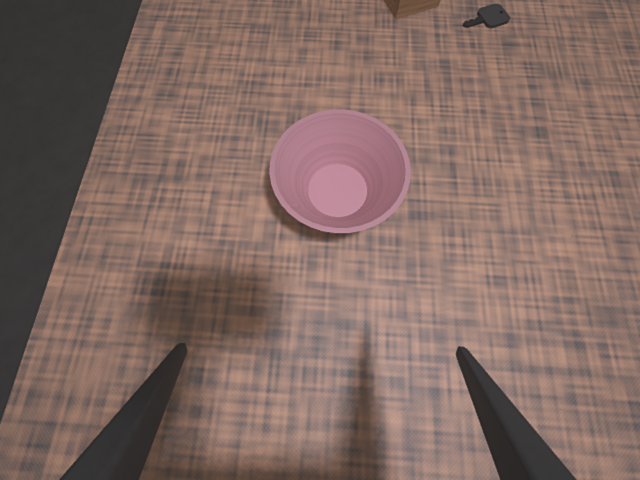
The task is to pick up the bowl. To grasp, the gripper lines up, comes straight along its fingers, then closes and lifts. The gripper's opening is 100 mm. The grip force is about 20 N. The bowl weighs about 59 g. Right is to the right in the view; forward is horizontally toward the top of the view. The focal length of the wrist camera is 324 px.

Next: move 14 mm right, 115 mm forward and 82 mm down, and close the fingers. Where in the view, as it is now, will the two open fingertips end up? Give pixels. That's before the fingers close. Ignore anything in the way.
(271, 180) and (409, 181)

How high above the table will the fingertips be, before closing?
20 mm

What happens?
It's held firmly, and lifts cleanly.
